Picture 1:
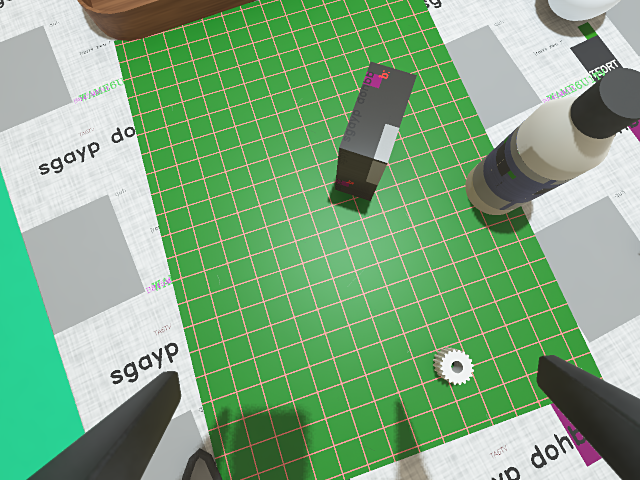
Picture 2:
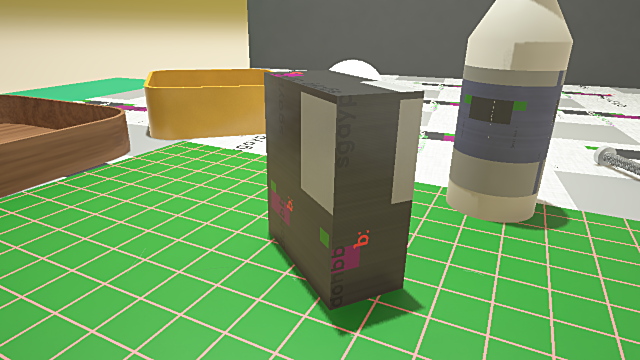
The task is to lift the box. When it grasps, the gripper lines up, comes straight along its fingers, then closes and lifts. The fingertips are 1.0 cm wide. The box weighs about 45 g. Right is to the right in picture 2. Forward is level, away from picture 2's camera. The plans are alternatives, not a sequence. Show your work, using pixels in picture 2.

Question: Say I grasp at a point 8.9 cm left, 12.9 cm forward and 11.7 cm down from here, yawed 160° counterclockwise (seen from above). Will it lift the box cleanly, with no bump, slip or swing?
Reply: Open fingertips: (197, 139) and (425, 115)
Their height above the table: 6.0 cm
Way in: clear.
The fingers overlap it by 2.3 cm from their tips.
Width at the pads: 3.3 cm
Once gripped, the pads press on it head-on.
Weight: about 45 g
Center of mass: (330, 175)
The pads can hold that.
Answer: Yes

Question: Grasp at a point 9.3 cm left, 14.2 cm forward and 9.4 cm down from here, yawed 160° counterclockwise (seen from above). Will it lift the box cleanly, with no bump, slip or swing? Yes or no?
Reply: Open fingertips: (191, 67) and (417, 61)
Their height above the table: 8.3 cm
Way in: clear.
Between the pads: nothing. They close 0.2 cm short of it.
Answer: No

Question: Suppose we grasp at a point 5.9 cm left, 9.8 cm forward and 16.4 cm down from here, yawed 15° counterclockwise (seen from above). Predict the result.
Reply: Open fingertips: (348, 357) and (433, 212)
Their height above the table: 1.3 cm
Way in: clear.
The fingers overlap it by 0.9 cm from their tips.
They meet a corner or a slope.
That's too steep for friction to hold.
Answer: It slips out as the fingers close.

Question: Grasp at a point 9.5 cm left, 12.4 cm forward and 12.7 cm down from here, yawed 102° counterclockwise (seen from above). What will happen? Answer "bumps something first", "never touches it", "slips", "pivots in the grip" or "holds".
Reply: Open fingertips: (215, 133) and (441, 175)
Their height above the table: 5.0 cm
Way in: clear.
The fingers overlap it by 3.4 cm from their tips.
Width at the pads: 7.4 cm
Once gripped, the pads press on it head-on.
Weight: about 45 g
Center of mass: (330, 175)
The pads can hold that.
Answer: holds

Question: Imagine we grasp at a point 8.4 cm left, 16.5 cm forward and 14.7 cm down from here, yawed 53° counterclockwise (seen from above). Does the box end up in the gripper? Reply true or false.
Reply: Open fingertips: (316, 140) and (361, 209)
Their height above the table: 3.0 cm
Way in: a finger hits the box at (401, 116).
Answer: false
